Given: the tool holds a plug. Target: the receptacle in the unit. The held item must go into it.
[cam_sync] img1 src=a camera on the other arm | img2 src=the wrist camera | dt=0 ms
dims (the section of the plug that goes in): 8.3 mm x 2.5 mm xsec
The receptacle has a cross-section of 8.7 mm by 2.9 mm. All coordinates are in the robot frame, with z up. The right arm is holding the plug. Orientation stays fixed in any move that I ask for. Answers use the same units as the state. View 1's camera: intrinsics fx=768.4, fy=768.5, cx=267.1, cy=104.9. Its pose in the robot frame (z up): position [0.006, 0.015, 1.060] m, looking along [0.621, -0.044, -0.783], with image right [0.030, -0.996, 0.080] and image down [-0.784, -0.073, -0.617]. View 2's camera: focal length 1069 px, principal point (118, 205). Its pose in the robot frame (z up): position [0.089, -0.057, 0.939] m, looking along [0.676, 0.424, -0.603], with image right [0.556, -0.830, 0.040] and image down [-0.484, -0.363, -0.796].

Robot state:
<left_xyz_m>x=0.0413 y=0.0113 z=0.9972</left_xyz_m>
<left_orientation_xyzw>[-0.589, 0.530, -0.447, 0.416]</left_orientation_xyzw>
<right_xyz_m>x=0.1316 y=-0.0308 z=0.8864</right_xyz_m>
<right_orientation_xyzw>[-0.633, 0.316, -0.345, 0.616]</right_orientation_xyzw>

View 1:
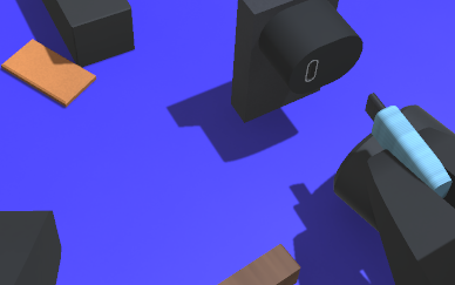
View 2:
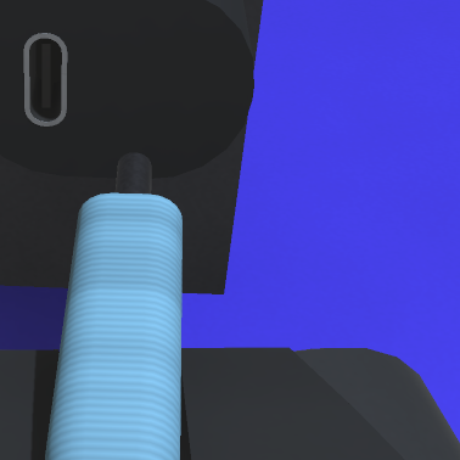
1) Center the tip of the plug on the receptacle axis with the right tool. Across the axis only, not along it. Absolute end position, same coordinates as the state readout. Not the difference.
x=0.1272 y=-0.0241 z=0.8854

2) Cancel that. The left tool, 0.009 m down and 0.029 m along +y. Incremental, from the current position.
x=0.0000 y=0.0290 z=-0.0090
